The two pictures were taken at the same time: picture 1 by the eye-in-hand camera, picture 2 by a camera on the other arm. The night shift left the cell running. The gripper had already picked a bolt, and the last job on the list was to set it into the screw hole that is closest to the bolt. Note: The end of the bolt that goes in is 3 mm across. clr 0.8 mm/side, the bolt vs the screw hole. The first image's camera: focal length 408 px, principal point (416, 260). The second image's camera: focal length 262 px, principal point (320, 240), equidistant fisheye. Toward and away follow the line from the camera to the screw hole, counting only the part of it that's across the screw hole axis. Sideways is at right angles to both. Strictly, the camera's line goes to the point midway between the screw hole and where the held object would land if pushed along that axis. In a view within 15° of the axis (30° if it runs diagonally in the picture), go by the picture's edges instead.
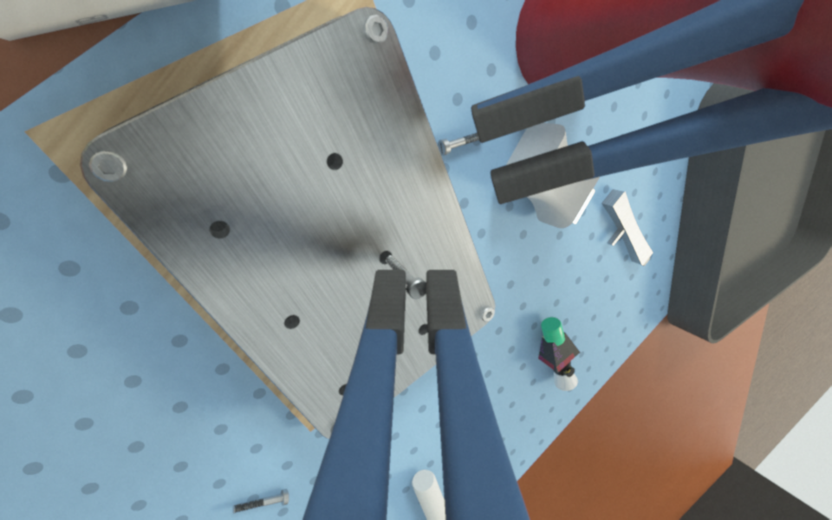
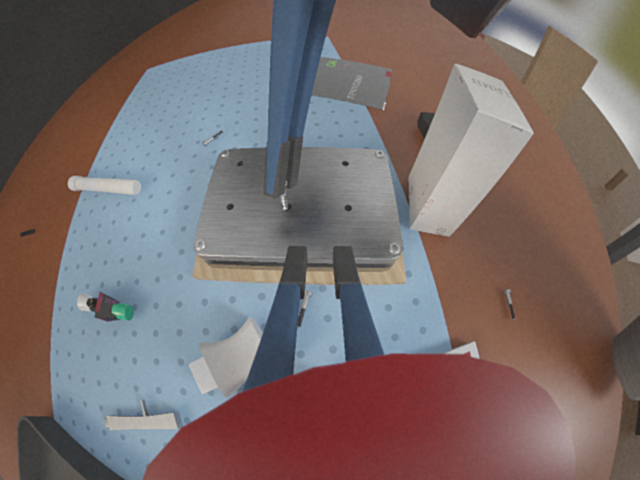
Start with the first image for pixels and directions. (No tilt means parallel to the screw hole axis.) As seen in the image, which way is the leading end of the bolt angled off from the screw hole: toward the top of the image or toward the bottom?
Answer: top

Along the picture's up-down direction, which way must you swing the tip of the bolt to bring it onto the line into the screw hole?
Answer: Downward

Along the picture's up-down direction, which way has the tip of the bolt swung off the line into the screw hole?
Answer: Upward

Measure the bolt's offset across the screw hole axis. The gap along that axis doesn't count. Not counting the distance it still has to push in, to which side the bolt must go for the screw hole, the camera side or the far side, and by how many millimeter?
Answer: To the camera side, 1.5 mm.

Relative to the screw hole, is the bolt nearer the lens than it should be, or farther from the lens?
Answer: Farther

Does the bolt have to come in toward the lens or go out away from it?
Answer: in
